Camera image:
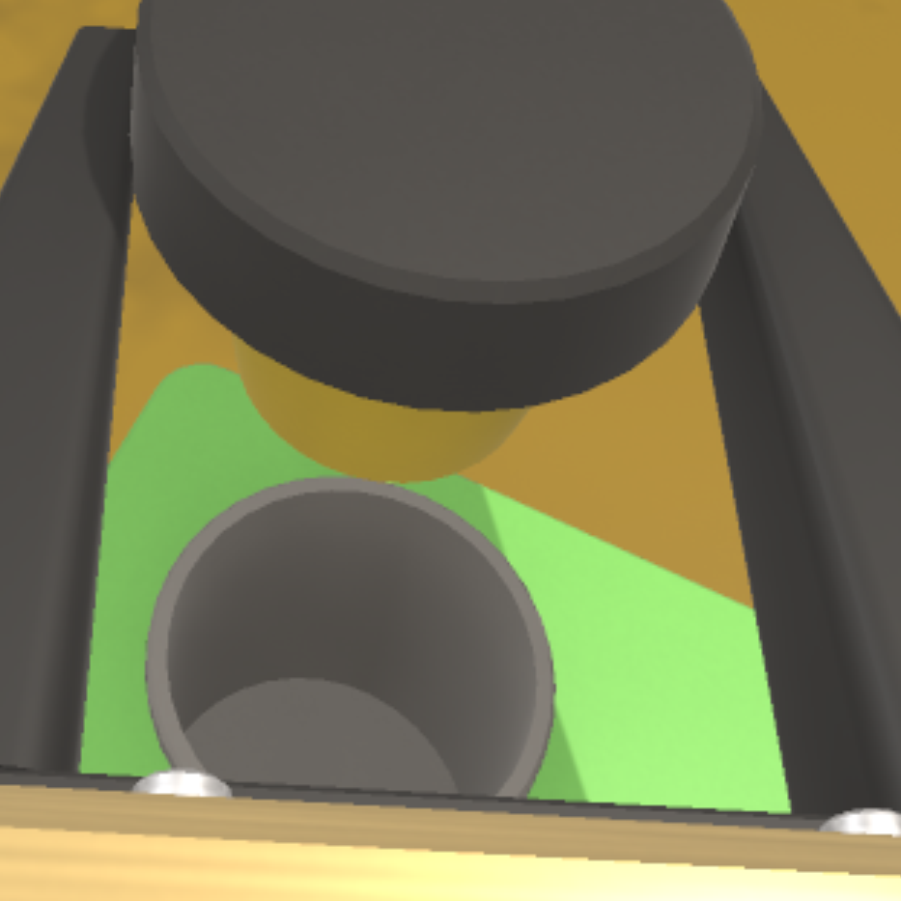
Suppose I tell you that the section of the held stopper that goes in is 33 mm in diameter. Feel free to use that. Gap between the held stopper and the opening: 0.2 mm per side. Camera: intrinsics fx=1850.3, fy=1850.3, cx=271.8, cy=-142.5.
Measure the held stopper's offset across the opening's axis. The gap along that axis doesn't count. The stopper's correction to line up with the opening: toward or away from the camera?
Toward
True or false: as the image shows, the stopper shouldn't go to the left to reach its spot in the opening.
True
